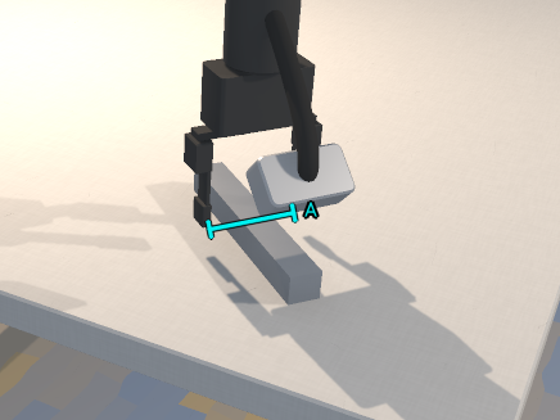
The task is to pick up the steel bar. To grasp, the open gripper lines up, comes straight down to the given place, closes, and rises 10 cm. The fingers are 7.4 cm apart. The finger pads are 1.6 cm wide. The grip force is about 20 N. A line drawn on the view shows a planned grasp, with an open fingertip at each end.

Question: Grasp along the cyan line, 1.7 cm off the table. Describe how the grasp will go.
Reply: It's held firmly, and lifts cleanly.
